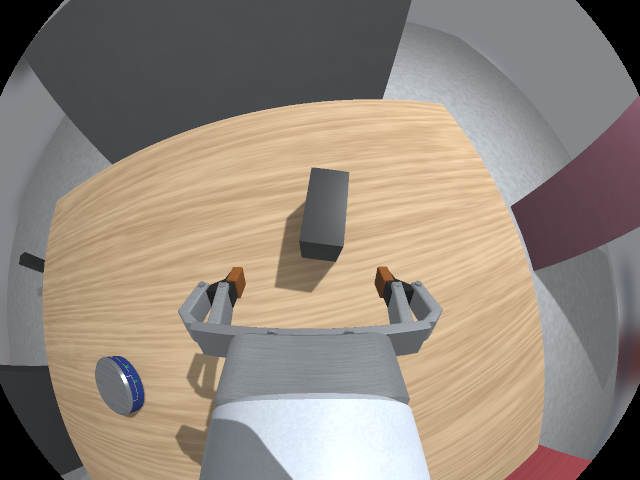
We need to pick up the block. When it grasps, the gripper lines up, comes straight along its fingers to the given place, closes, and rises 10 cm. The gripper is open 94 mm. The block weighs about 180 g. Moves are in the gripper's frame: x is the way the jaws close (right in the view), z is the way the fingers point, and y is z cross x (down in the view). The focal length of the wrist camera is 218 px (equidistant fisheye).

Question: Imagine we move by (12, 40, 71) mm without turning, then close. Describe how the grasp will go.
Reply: The fingers miss it, and close on air.

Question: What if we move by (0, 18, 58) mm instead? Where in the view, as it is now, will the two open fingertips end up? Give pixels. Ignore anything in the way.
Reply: (262, 256) and (357, 256)

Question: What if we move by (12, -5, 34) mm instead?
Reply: (267, 247) and (379, 246)

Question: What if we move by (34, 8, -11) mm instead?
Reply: (290, 295) and (419, 290)

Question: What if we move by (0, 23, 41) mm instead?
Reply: (259, 270) and (360, 270)

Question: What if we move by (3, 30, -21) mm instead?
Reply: (248, 326) and (378, 325)

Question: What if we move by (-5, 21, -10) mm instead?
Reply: (240, 306) and (367, 306)

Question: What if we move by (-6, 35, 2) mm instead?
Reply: (245, 308) and (361, 308)

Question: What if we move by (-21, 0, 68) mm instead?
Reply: (242, 235) and (336, 235)
